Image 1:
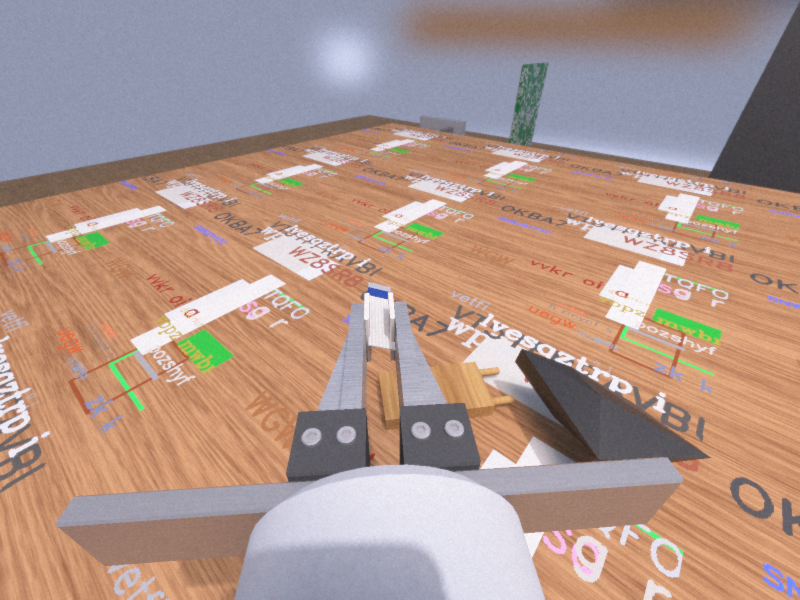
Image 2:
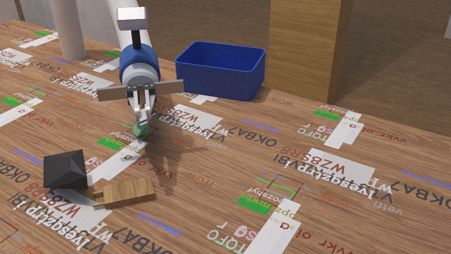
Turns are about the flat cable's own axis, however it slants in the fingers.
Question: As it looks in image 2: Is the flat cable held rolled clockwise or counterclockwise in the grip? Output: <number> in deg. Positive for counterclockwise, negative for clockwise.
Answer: 18
